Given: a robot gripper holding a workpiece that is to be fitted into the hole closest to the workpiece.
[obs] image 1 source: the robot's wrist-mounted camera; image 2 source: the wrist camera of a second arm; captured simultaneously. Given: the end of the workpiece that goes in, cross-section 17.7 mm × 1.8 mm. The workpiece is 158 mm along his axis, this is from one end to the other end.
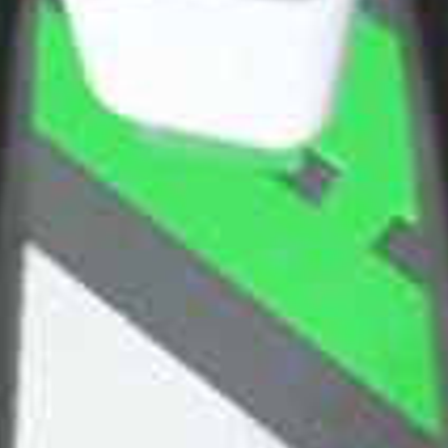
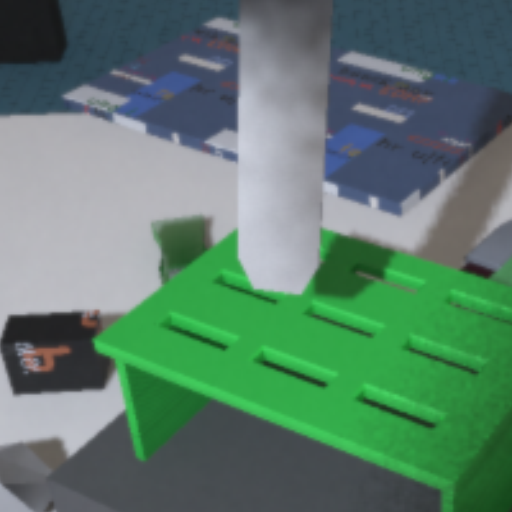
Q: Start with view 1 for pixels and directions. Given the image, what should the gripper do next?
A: Swing the workpiece's tail end 6.2° left and 2.8° down in the image, pivoting on its tip. Roll it 24.4° clockwise, as seen from its tail end. Move the workpiece 2 mm right and 5 mm up in the image. Then guide it straight in.
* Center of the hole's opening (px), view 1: (258, 132)
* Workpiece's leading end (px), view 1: (221, 155)
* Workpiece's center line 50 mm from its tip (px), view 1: (219, 85)
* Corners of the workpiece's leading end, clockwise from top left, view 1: (176, 141), (268, 161), (266, 169), (174, 150)
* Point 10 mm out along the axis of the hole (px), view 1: (250, 125)
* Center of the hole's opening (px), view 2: (292, 366)
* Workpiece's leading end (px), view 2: (277, 290)
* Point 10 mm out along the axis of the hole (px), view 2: (289, 333)
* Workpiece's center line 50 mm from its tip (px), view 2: (284, 76)
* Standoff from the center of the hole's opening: 26 mm
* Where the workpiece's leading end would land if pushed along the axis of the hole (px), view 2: (286, 379)
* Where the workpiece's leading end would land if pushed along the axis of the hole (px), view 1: (245, 173)

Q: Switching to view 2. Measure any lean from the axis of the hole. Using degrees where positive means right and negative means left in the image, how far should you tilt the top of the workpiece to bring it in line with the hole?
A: -6.3°

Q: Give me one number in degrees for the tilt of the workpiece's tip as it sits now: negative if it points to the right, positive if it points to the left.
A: +6.3°
